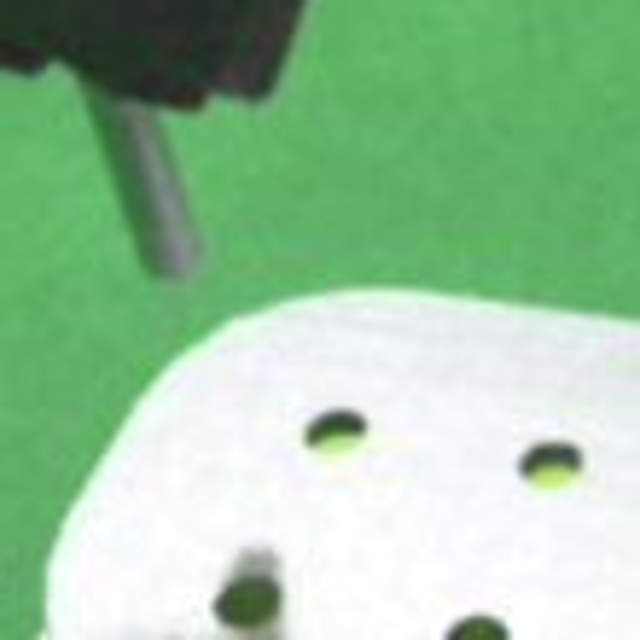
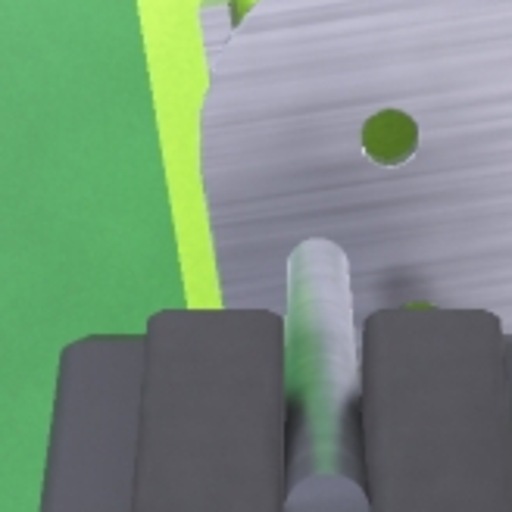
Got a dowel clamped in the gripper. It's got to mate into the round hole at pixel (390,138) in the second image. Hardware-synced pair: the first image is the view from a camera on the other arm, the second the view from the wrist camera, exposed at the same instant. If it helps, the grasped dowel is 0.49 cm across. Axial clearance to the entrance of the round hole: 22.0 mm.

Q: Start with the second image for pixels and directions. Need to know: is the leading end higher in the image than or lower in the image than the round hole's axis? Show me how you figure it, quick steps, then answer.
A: Leading end at (317, 267), round hole at (390, 138)
Gap along the axis ≈ 22.0 mm
Pushed straight in, it lands at (313, 200)
Its miss has a component of 62.3 px down in the image
Scale that way ≈ 10.34 px/mm
Offset = 62.3 / 10.34 = 6.0 mm
Answer: Lower

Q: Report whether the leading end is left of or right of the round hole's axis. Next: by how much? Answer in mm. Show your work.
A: Leading end at (317, 267), round hole at (390, 138)
Gap along the axis ≈ 22.0 mm
Pushed straight in, it lands at (313, 200)
Its miss has a component of 76.8 px left
Scale that way ≈ 10.51 px/mm
Offset = 76.8 / 10.51 = 7.3 mm
Answer: Left, 7.3 mm

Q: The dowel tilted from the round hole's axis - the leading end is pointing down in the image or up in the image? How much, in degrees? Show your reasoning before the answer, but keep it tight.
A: Leading end at (317, 267)
30 mm back along its center line: (324, 443)
If it were straight, that would be at (327, 408)
The difference has a component of 35.7 px down in the image
At about 15.68 px/mm, that's 35.7 / 15.68 = 2.3 mm
Its back end leans asin(2.3 / 30) = 4° that way, so its leading end points up in the image
Answer: Up, 4°
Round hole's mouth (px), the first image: (335, 430)
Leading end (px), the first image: (172, 258)
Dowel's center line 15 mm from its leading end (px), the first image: (124, 114)
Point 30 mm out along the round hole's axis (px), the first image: (276, 151)
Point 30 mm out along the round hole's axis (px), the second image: (416, 219)
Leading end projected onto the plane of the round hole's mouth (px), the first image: (223, 457)

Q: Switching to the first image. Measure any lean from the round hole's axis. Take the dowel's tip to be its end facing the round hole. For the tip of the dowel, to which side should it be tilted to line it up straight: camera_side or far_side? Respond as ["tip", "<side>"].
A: ["tip", "camera_side"]

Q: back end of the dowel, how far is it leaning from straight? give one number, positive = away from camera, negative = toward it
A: -3°
